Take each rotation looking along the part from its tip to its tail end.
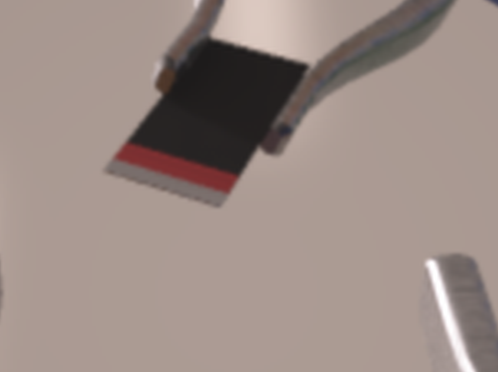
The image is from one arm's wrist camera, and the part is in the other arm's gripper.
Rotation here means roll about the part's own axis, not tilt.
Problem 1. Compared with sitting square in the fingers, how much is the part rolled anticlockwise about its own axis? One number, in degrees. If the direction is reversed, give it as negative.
+18
